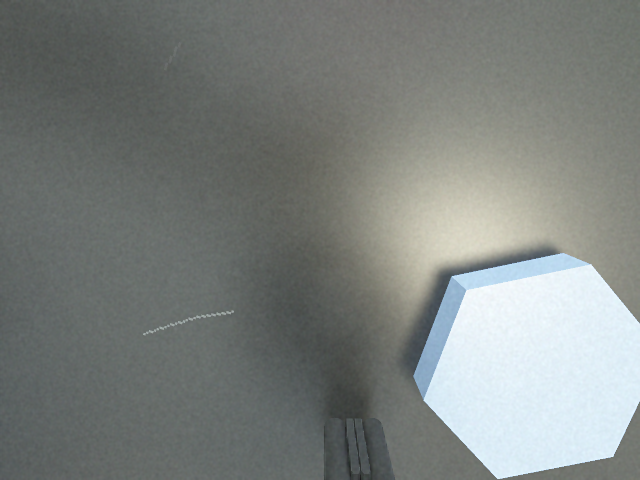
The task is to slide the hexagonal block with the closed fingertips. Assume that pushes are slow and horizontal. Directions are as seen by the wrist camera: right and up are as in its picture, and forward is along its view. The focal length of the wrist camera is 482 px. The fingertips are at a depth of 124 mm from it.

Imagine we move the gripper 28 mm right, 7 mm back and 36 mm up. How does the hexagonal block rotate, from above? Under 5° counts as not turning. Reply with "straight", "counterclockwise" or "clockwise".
clockwise
